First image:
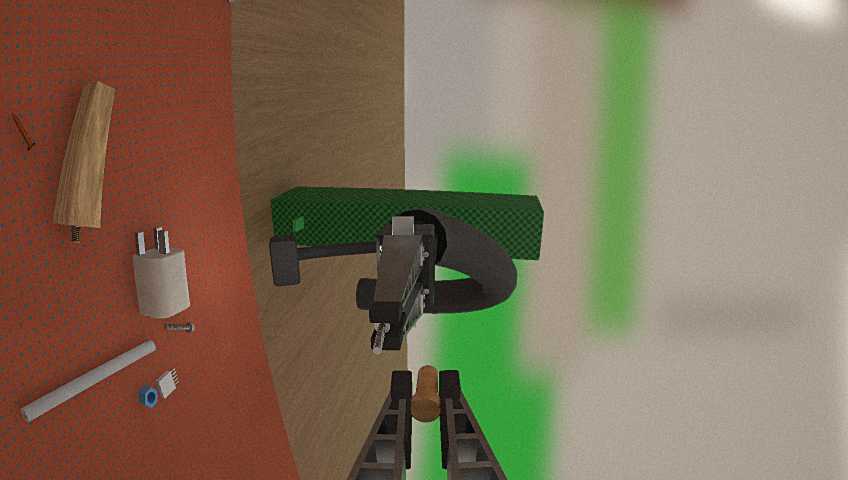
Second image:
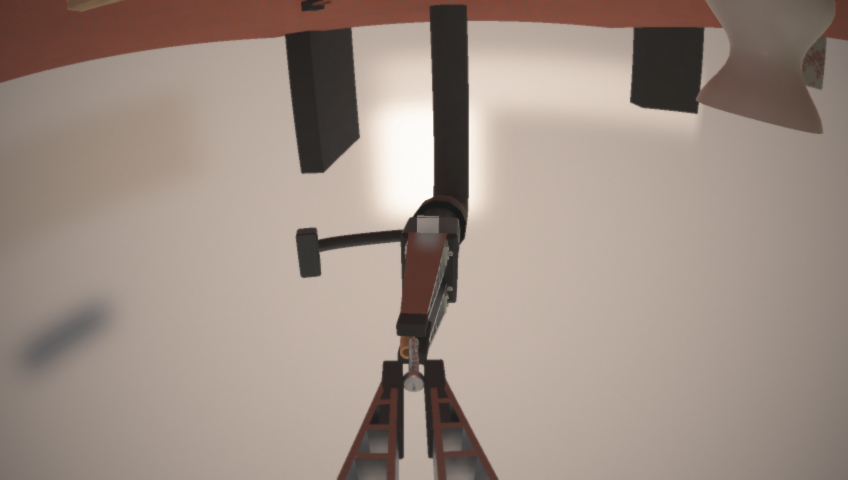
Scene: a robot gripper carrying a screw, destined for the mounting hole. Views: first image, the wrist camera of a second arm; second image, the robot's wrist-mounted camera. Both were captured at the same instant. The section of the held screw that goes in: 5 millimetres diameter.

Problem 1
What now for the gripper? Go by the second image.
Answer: Swing the screw's rear end 3 degrees away from the camera, pivoting on its leading end. Shift the screw 0.0033 m left and 0.0290 m away from the camera. Then slide it straight in.
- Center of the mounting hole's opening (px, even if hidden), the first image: [428, 373]
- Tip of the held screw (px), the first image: [376, 351]
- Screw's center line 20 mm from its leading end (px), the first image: [380, 335]
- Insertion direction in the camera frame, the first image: [-0.04, 0.20, -0.98]
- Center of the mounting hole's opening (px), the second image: [407, 352]
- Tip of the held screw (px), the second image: [413, 341]
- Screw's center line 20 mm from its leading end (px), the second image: [413, 363]
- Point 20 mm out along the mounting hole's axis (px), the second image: [407, 373]
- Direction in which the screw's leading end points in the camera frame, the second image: [-0.02, -0.30, 0.95]
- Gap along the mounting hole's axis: 0.0300 m
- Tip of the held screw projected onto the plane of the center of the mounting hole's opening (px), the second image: [412, 312]
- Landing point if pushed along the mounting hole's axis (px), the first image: [367, 378]
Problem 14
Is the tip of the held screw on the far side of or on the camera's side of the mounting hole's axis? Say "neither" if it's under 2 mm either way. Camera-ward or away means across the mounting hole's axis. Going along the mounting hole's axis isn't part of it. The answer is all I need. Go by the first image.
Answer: Far side
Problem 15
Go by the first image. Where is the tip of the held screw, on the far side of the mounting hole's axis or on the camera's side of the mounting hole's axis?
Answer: Far side
